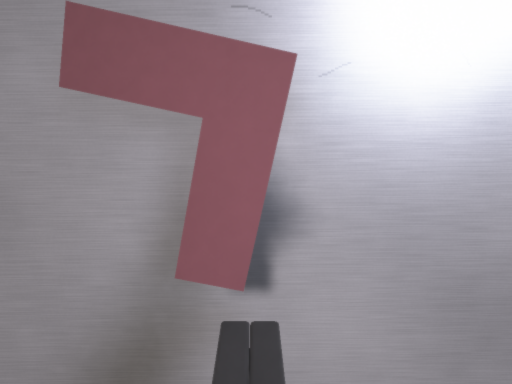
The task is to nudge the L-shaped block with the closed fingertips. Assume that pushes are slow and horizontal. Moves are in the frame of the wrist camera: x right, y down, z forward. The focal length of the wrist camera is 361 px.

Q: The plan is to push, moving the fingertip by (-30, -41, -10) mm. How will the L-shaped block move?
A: It slides, and turns clockwise by about 10° (seen from above).
